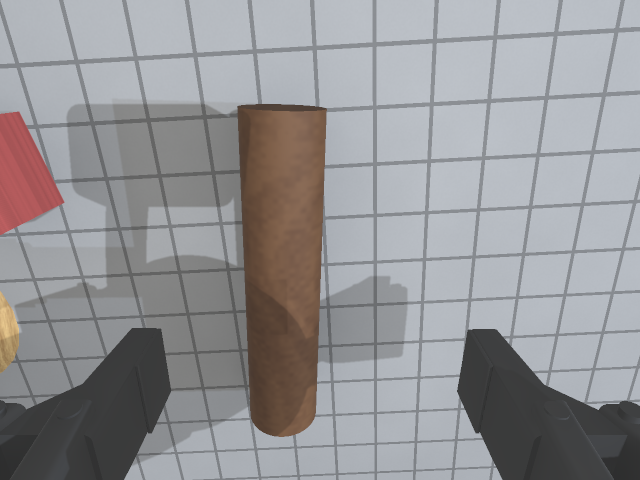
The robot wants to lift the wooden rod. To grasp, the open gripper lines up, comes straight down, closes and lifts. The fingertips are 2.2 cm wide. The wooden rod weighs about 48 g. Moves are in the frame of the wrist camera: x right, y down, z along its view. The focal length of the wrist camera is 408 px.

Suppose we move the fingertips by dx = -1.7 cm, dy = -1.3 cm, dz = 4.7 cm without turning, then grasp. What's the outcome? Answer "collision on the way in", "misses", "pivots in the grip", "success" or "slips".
success

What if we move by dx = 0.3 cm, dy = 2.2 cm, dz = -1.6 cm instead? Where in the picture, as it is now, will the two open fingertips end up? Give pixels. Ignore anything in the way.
[154, 472] and [496, 472]
